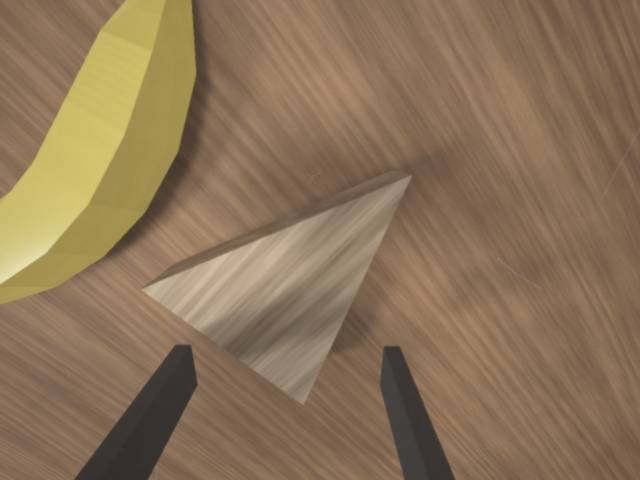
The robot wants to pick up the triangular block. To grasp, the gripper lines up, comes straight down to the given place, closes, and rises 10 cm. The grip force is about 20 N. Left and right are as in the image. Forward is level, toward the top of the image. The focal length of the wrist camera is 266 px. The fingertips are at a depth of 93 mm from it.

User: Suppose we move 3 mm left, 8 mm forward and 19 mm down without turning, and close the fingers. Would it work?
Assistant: No.

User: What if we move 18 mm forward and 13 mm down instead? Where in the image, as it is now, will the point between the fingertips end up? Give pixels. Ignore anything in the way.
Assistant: [290, 300]

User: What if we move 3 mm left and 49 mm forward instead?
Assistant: [273, 229]

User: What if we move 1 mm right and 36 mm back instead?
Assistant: [295, 439]

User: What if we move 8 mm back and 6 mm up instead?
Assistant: [287, 395]

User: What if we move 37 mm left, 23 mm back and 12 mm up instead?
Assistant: [175, 446]

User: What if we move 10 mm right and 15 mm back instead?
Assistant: [317, 398]
